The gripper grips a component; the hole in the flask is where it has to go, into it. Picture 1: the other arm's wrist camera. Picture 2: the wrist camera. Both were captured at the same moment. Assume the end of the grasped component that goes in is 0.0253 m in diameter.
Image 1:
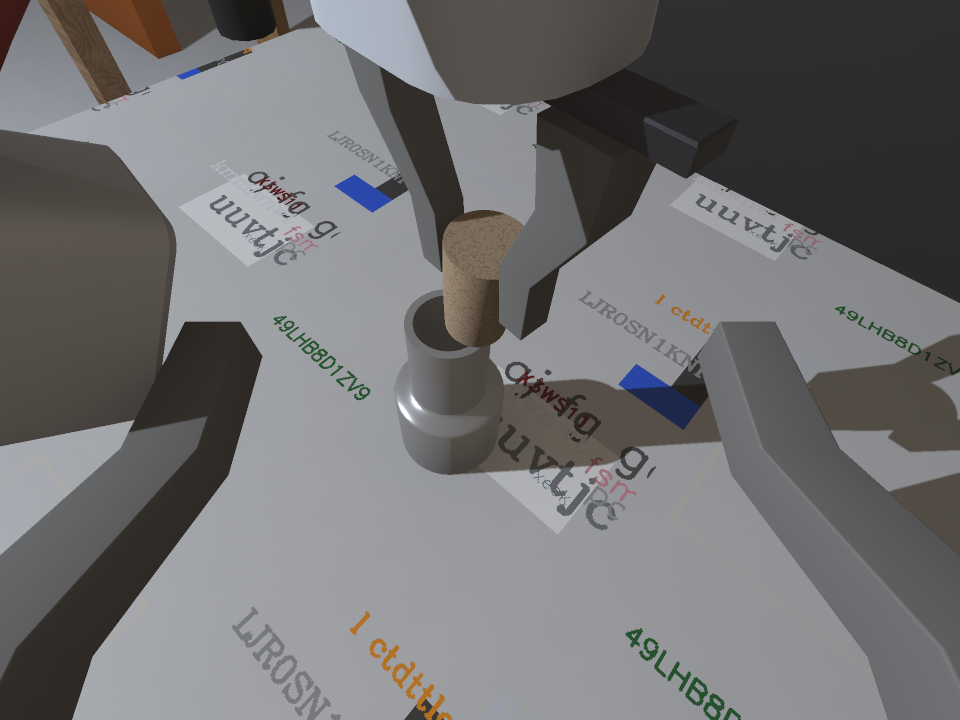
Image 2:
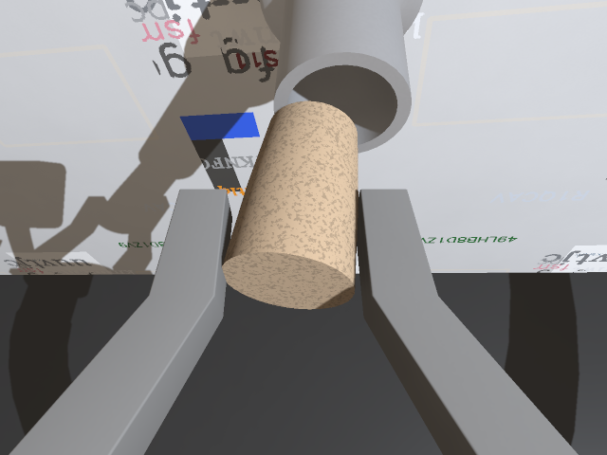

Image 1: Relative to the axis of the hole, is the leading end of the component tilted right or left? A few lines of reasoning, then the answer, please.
Leading end at [475, 320]
30 mm back along its center line: [484, 266]
If it were straight, that would be at [478, 260]
The difference has a component of 6.0 px right
At about 3.23 px/mm, that's 6.0 / 3.23 = 1.9 mm
Its rear end leans asin(1.9 / 30) = 4° that way, so its leading end points left
=> Left

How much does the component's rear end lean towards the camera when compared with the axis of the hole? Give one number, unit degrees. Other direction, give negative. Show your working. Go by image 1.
Leading end at [475, 320]
30 mm back along its center line: [484, 266]
If it were straight, that would be at [478, 260]
The difference has a component of 5.1 px closer to the camera
At about 2.33 px/mm, that's 5.1 / 2.33 = 2.2 mm
Its rear end leans asin(2.2 / 30) = 4° that way, so its leading end points farther from the camera
=> 4

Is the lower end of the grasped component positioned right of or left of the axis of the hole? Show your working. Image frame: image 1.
Leading end at [475, 320], hole at [448, 322]
Gap along the axis ≈ 1.2 mm
Pushed straight in, it lands at [475, 322]
Its miss has a component of 27.0 px right
Scale that way ≈ 2.77 px/mm
Offset = 27.0 / 2.77 = 9.7 mm
=> Right
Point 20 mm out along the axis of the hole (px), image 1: [447, 284]
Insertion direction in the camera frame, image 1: [-0.04, 0.56, 0.83]
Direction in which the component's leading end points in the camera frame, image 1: [-0.10, 0.50, 0.86]
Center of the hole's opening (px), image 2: [341, 110]
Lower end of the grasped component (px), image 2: [312, 135]
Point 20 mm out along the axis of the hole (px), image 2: [341, 179]
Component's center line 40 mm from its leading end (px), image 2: [287, 283]
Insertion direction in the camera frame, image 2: [0.05, -0.85, 0.52]
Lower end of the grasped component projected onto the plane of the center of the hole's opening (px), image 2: [312, 131]

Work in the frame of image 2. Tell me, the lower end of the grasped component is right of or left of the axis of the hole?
Left

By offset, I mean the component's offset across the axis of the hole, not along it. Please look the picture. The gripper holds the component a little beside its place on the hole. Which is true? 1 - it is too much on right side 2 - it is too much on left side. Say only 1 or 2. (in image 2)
2
